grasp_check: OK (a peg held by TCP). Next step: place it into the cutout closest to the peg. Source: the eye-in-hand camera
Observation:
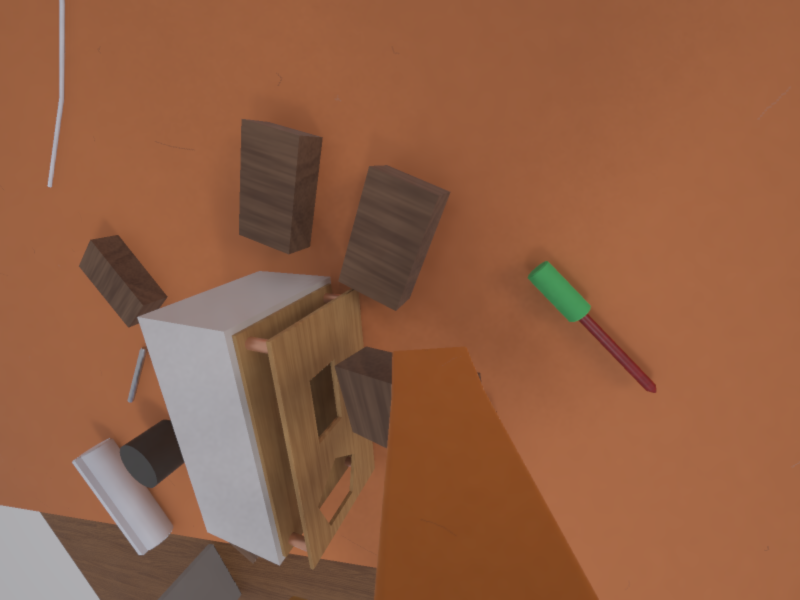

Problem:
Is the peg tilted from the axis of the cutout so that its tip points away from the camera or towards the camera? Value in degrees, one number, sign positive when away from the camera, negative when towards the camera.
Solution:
19
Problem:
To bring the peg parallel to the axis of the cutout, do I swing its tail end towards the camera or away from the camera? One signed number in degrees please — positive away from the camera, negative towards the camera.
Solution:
19
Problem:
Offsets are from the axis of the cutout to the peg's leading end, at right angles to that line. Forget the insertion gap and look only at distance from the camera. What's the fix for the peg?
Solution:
Move it away from the camera.
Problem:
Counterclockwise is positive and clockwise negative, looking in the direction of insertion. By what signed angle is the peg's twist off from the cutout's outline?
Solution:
+3°
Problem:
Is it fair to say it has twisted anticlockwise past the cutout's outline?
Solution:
Yes
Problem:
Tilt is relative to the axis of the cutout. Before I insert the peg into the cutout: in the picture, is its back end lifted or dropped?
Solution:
Dropped
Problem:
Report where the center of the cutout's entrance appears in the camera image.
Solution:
(327,400)
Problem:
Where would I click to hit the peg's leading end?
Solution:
(359,388)
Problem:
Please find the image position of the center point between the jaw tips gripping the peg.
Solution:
(431,401)
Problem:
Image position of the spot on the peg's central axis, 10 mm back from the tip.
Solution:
(377,395)
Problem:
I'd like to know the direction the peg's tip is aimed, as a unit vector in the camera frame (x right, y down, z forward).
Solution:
[-0.74, -0.07, 0.67]
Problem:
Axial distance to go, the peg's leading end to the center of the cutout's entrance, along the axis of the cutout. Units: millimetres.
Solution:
19.1 mm
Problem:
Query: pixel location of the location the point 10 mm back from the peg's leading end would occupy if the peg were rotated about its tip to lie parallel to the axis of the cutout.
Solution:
(382,393)
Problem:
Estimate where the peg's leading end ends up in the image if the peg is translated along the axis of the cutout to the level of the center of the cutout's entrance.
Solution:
(318,380)
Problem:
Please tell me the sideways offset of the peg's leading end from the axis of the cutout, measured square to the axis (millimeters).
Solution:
13.2
